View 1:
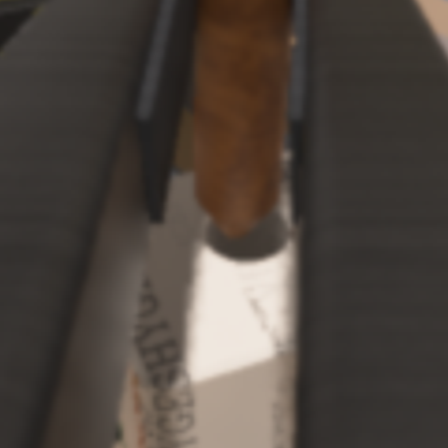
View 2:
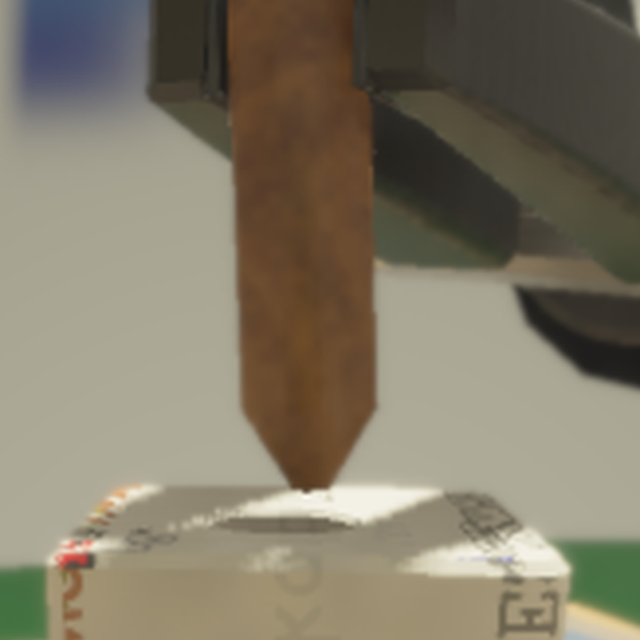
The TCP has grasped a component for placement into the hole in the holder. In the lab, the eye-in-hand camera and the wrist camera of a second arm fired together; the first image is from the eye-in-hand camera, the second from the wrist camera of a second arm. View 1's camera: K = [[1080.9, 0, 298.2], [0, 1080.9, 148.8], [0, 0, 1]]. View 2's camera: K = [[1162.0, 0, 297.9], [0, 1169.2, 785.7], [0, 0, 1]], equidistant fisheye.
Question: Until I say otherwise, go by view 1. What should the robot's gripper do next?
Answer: Tilt the component's tail end 3° left, pivoting on its tip. Shift the component 2 mm right and 2 mm away from the camera. Then guide it straight in.
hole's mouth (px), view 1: (247, 229)
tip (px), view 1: (235, 229)
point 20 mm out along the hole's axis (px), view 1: (245, 118)
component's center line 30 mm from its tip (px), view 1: (243, 50)
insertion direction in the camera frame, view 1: [-0.02, 0.77, 0.63]
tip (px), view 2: (311, 490)
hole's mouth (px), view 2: (282, 520)
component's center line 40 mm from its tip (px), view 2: (297, 29)
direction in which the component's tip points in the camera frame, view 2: [0.03, 0.93, 0.36]
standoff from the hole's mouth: 2 mm
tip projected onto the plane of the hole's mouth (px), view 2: (311, 517)
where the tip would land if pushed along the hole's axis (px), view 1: (235, 241)
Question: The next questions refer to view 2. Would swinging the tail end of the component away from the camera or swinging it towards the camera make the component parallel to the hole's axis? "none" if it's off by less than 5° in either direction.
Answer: none
